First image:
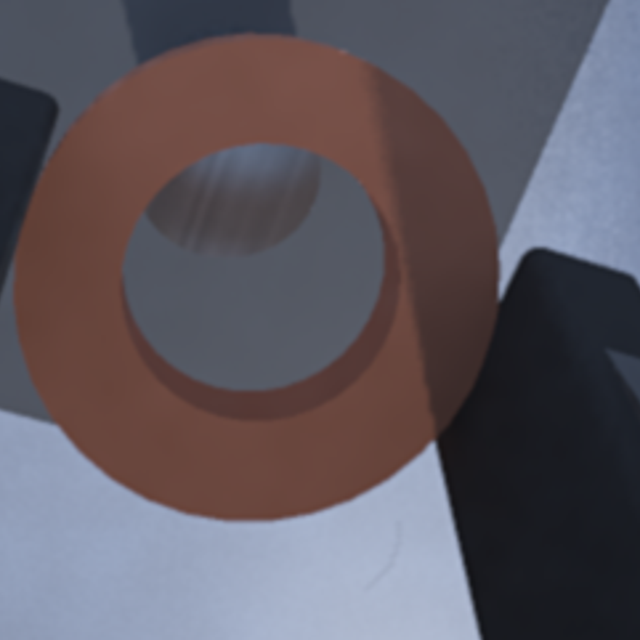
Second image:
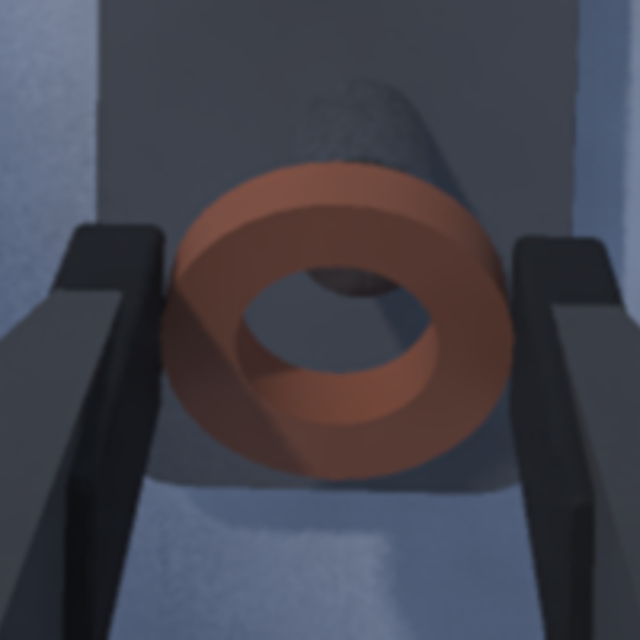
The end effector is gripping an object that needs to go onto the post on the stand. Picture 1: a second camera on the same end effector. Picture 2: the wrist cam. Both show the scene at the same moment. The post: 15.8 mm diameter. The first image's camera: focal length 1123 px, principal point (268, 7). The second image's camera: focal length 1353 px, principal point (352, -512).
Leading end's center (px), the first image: (254, 261)
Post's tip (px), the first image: (227, 173)
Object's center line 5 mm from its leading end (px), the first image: (262, 281)
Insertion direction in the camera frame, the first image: [-0.04, -0.27, 0.96]
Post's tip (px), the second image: (361, 228)
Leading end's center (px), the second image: (337, 298)
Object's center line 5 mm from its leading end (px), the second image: (336, 343)
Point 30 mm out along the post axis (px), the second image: (359, 436)
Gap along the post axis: 12.8 mm
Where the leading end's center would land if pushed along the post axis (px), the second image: (340, 221)
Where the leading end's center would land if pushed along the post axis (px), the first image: (250, 188)

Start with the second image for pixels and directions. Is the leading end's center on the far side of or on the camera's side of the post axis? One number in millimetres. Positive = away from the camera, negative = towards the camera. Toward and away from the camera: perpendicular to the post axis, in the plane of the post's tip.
-0.7

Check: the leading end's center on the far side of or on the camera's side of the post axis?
Camera's side

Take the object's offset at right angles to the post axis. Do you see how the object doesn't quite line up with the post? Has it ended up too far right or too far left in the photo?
It's ended up too far left.

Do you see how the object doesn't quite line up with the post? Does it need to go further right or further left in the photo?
It needs to go further right.

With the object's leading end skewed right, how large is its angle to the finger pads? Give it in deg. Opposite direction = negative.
0

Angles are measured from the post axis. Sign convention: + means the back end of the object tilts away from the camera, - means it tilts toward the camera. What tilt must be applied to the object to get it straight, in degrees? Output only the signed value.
-13

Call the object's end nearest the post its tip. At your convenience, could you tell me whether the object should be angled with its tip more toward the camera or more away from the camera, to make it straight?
Away

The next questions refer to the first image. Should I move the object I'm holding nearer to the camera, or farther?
I should move it nearer.

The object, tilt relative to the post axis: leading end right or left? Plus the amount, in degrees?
4° left

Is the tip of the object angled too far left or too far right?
Too far left
